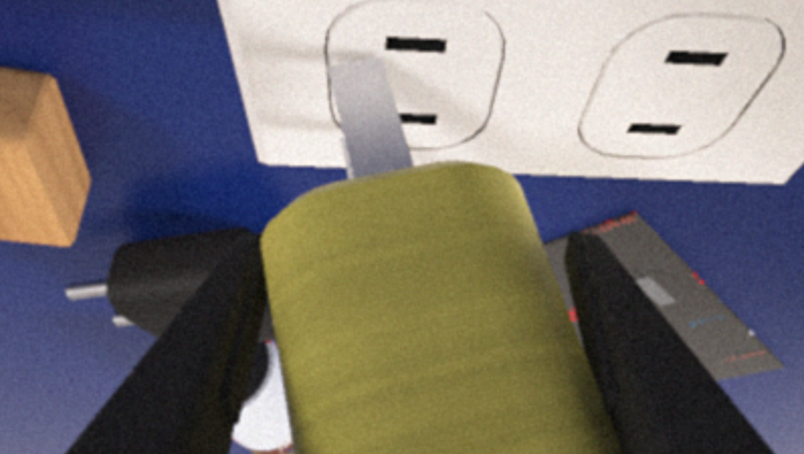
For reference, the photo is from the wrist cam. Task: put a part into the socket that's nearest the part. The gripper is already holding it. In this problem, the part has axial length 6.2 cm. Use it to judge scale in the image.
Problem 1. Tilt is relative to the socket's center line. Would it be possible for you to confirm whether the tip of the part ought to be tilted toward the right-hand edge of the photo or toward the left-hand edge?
It ought to be tilted toward the right-hand edge.

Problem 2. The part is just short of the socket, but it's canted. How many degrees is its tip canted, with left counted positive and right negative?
+14°

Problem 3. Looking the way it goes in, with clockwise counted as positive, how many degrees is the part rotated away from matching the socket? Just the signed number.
-4

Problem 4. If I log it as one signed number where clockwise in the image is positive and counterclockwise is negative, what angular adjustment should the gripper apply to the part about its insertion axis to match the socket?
4°

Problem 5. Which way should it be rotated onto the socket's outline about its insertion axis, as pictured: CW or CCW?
CW

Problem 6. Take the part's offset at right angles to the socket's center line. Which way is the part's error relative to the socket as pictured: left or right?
Left

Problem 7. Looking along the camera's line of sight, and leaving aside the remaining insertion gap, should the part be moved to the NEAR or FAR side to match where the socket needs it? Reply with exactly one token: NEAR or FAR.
NEAR

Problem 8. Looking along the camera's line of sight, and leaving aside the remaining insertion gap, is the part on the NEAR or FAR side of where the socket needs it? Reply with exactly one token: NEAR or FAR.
FAR

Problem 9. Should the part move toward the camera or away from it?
toward
